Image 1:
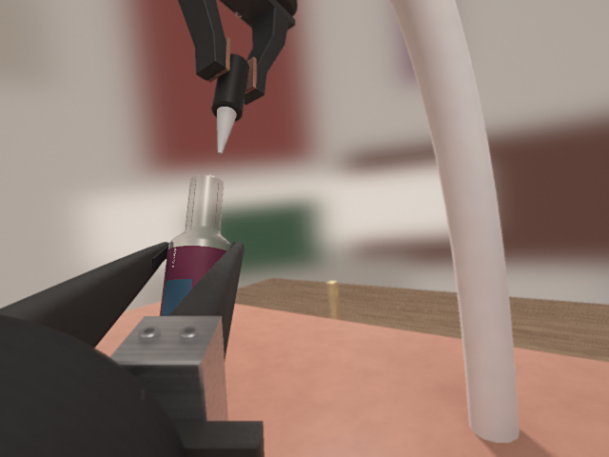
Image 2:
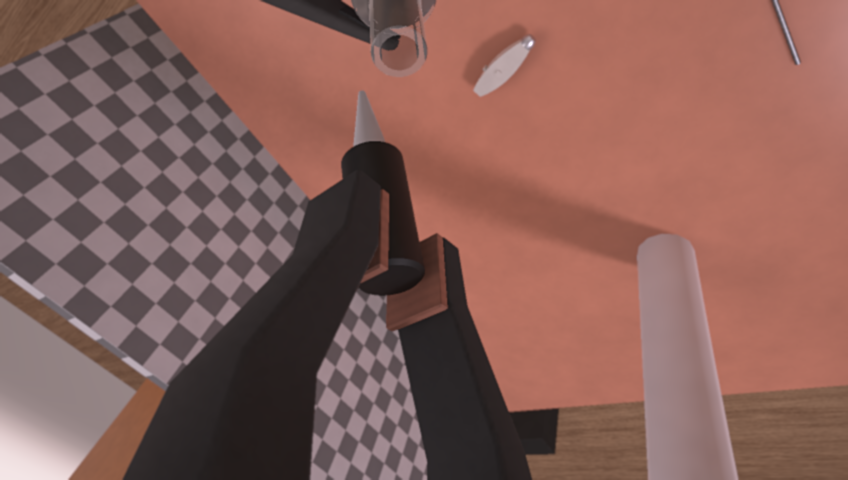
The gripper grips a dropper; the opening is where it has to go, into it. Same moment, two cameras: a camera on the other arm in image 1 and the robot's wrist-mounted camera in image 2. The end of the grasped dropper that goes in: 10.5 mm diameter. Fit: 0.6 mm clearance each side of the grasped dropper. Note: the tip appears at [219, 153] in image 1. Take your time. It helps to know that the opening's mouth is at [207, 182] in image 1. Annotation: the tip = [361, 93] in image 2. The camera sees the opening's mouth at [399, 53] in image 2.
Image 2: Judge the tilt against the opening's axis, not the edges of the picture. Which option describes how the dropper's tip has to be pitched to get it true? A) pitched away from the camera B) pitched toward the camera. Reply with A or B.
A

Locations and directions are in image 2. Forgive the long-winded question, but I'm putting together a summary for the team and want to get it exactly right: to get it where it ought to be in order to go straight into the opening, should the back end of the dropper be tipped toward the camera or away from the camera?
Toward

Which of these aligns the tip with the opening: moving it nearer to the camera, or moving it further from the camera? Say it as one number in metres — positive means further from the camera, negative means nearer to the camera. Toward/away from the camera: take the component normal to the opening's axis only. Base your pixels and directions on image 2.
-0.006

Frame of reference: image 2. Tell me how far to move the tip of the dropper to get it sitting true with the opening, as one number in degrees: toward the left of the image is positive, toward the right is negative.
-5.2°

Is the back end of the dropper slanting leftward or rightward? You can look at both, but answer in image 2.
It slants rightward.
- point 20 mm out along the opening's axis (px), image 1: [210, 148]
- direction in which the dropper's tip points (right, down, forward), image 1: [-0.05, 0.91, -0.41]
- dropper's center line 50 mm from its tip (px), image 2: [383, 235]
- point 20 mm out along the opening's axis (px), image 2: [403, 95]
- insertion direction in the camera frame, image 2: [-0.08, -0.81, 0.58]
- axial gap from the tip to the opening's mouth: 0.011 m
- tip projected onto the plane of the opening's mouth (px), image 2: [361, 70]
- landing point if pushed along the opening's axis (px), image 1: [218, 173]
